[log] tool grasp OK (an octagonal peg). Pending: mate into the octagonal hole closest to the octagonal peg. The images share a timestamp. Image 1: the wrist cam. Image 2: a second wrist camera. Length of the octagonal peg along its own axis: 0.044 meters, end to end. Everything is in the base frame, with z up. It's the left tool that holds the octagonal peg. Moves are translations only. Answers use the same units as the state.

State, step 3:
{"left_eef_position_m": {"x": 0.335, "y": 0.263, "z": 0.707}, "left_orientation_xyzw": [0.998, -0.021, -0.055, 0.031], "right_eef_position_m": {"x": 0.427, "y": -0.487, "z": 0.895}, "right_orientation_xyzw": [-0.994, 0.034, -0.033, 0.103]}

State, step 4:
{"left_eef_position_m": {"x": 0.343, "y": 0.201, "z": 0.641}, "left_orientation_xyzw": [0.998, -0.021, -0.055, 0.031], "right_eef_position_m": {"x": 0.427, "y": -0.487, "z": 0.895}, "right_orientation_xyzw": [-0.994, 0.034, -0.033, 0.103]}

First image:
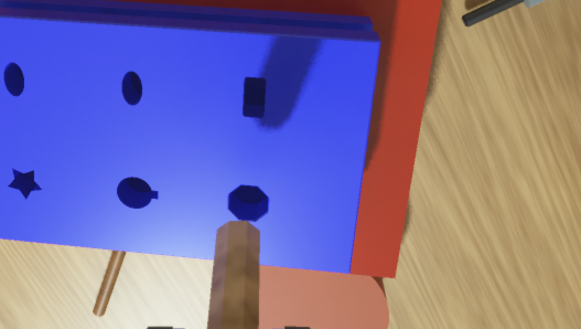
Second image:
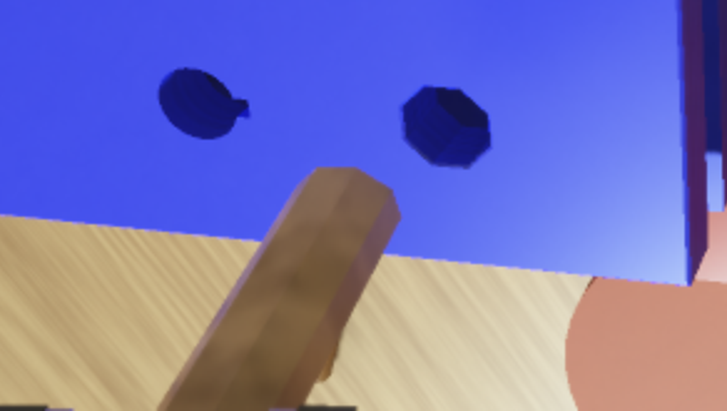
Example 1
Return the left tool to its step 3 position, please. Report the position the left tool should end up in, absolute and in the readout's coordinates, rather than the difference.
{"x": 0.335, "y": 0.263, "z": 0.707}

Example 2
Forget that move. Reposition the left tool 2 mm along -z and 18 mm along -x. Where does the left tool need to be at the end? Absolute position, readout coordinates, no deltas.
{"x": 0.325, "y": 0.201, "z": 0.639}

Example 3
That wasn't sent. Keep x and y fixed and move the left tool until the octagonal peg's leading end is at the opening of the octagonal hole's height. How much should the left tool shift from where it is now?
{"x": 0.000, "y": 0.000, "z": -0.017}
